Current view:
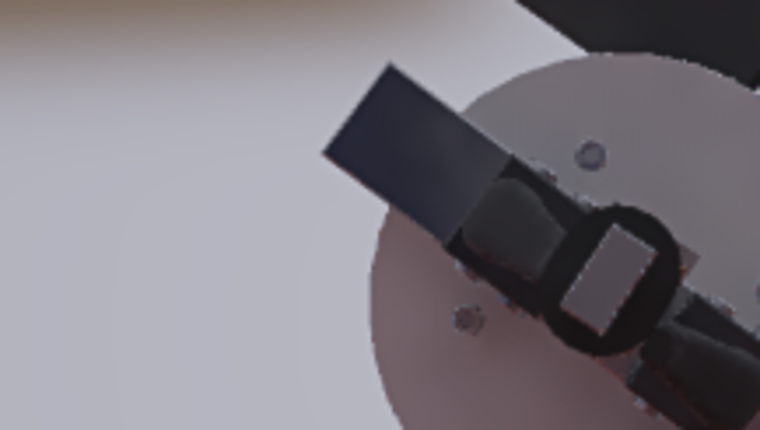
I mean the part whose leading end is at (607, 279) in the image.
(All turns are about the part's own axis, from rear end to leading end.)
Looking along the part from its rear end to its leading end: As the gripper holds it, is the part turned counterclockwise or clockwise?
clockwise
